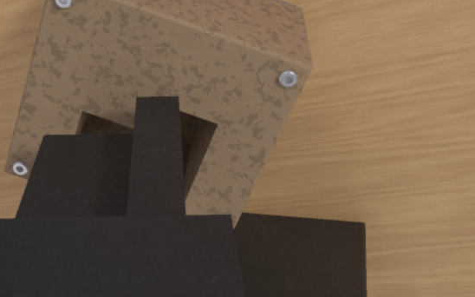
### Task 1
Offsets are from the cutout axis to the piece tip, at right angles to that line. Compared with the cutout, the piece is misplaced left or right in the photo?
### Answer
Left
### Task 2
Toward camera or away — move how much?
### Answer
7.1 mm away from the camera.
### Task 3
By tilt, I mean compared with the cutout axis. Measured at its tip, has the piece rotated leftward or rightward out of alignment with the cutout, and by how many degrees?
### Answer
Leftward, 8°
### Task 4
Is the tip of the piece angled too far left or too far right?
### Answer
Too far left
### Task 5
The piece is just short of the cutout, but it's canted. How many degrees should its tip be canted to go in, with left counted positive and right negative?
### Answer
-8°
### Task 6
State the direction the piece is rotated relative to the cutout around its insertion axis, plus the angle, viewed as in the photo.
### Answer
counterclockwise, 18°
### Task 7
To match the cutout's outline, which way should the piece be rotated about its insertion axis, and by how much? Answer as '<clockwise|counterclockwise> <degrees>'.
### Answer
clockwise 18
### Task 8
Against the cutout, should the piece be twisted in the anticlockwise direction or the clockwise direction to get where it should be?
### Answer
clockwise
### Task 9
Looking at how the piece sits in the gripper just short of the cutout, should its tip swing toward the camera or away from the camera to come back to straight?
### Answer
Its tip should swing 4° toward the camera.
